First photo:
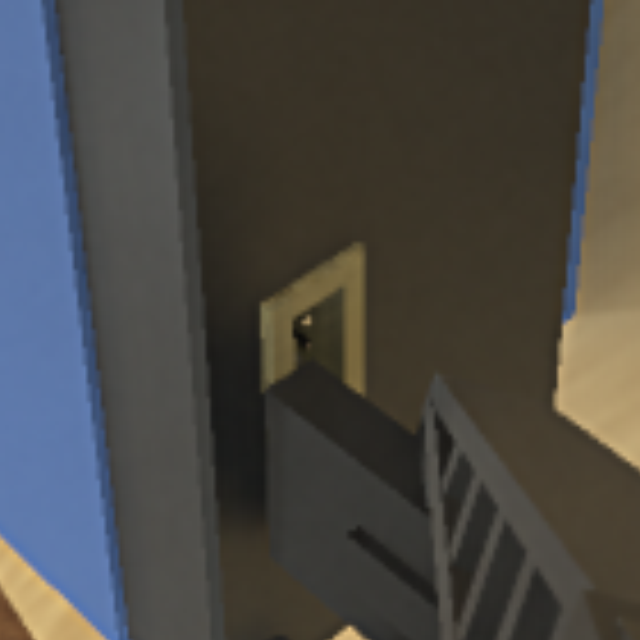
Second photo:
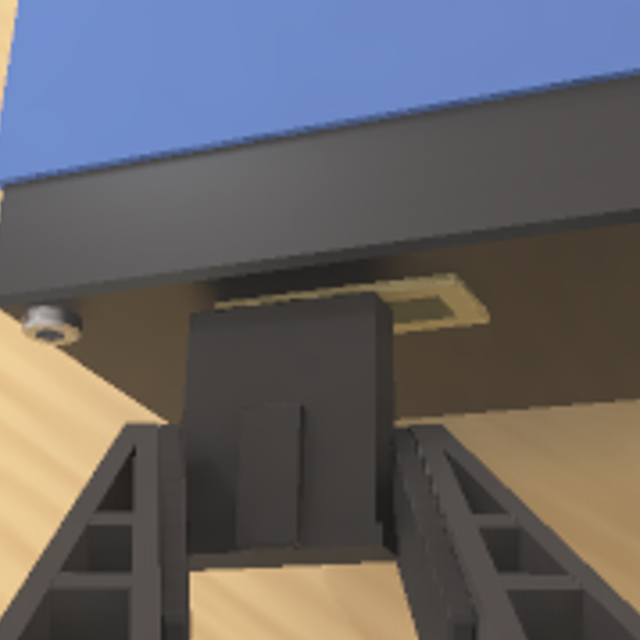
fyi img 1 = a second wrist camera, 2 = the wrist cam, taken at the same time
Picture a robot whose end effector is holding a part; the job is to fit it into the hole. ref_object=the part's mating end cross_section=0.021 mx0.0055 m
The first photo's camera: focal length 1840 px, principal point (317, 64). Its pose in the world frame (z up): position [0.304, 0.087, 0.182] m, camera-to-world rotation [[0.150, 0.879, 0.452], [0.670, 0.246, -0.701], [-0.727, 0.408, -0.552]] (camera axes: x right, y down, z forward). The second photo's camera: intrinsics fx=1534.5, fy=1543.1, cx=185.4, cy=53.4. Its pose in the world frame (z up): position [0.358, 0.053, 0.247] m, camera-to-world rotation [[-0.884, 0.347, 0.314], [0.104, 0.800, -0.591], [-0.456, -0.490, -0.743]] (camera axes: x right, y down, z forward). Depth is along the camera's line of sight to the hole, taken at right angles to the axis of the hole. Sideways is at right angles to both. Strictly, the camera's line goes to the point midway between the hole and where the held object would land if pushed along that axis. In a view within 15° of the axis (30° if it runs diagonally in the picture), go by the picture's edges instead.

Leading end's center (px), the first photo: (288, 458)
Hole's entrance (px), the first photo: (320, 391)
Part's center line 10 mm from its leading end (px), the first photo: (366, 521)
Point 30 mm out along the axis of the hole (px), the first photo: (581, 589)
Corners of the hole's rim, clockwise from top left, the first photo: (293, 318), (344, 284), (345, 456), (298, 491)
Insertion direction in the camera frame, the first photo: [-0.69, -0.42, 0.60]
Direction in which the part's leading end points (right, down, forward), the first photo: [-0.68, -0.41, 0.61]
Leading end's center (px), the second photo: (290, 310)
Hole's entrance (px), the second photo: (351, 317)
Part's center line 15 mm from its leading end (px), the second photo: (285, 450)
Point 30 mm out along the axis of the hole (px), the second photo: (345, 612)
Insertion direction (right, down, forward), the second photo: [0.07, -0.85, 0.52]
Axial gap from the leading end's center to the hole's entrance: 0.3 mm
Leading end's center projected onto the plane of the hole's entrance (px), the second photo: (290, 308)
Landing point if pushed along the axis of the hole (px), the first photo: (286, 456)
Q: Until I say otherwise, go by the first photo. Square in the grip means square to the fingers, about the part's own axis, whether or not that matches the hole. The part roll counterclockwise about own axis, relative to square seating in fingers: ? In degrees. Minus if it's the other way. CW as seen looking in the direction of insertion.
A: 27
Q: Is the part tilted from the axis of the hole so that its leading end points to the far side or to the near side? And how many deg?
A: Far side, 1°
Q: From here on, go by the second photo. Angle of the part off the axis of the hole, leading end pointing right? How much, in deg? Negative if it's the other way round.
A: 0
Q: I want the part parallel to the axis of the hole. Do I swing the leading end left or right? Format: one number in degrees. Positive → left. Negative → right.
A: 0
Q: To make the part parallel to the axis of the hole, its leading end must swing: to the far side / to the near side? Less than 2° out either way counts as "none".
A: none
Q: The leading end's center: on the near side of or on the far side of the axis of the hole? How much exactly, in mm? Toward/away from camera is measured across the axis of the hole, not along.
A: Near side, 1.9 mm
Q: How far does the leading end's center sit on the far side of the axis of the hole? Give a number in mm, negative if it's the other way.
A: -1.9
